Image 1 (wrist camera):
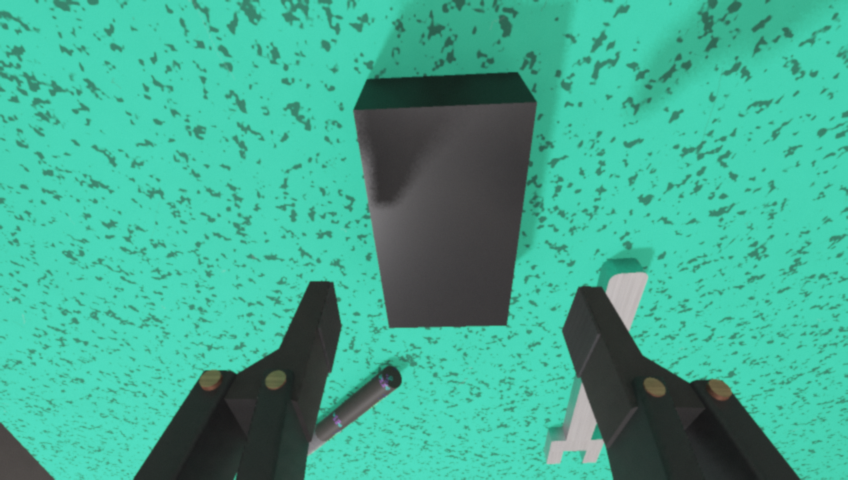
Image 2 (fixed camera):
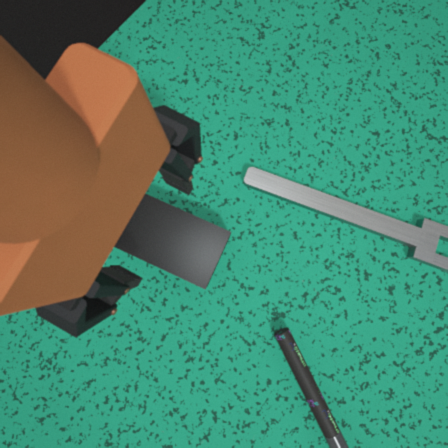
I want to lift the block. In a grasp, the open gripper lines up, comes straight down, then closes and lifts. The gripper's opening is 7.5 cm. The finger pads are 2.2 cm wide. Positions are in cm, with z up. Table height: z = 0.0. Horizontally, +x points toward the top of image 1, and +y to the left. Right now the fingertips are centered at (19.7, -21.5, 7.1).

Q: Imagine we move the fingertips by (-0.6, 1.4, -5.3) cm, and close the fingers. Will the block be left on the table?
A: Yes.
